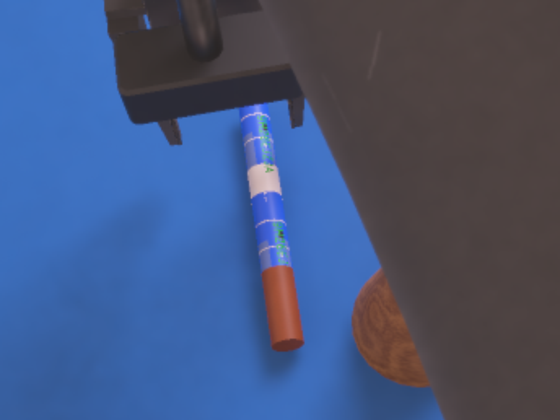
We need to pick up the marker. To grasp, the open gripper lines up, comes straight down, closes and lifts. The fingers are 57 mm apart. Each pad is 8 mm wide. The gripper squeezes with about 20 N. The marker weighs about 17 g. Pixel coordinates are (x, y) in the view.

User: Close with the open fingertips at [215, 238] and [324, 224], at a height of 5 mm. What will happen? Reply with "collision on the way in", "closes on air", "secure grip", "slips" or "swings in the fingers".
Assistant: secure grip
